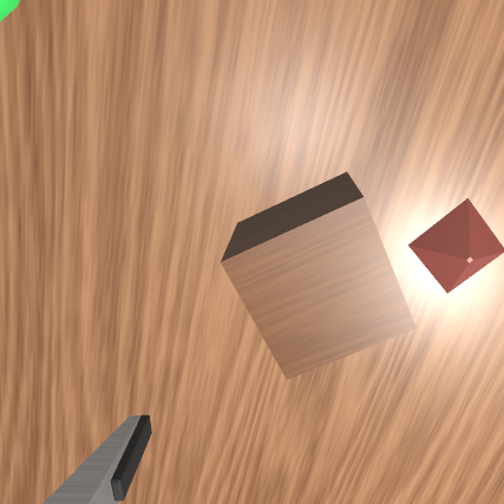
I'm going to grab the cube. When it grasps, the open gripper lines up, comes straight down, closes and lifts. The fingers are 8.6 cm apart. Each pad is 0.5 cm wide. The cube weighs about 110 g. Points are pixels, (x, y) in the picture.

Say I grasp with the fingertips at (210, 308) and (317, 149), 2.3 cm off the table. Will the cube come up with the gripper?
No
